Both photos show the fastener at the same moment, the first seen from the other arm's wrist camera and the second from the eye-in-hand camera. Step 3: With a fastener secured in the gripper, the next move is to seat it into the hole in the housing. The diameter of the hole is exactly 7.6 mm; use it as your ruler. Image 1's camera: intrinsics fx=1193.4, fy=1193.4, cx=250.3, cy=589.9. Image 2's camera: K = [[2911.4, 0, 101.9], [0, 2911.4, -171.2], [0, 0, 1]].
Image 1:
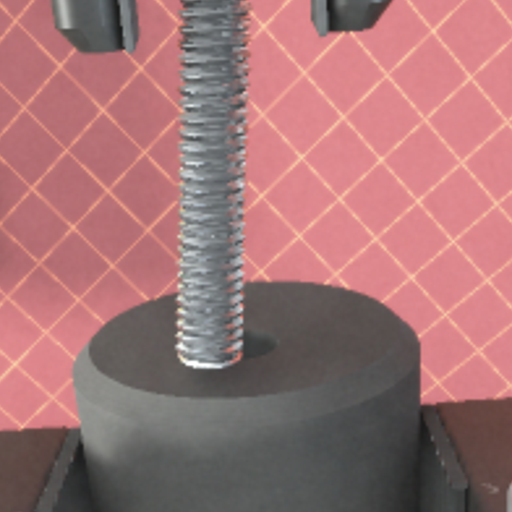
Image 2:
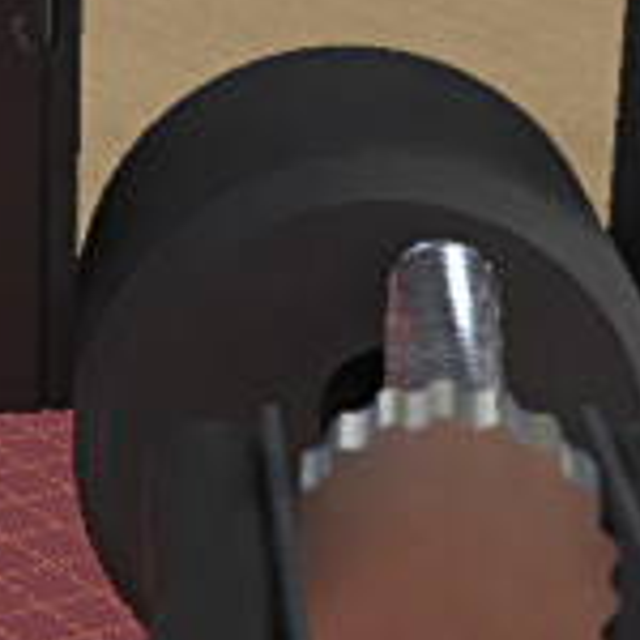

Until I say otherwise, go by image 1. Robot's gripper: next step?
Tilt the fastener's back end 6° left, pivoting on its tip. Shift the fastener 3.0 mm right and 7.9 mm away from the camera. Then push it straight in.
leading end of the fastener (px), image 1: [209, 357]
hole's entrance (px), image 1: [240, 344]
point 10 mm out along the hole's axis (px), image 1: [231, 241]
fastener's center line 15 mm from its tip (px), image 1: [212, 187]
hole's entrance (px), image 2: [385, 411]
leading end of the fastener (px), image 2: [442, 289]
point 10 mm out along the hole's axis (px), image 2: [404, 485]
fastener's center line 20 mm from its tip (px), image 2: [445, 428]
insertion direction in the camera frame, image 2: [0.00, -0.19, 0.98]
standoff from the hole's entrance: 2.2 mm
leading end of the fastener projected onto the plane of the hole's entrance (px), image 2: [438, 276]
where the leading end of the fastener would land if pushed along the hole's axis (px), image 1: [211, 379]
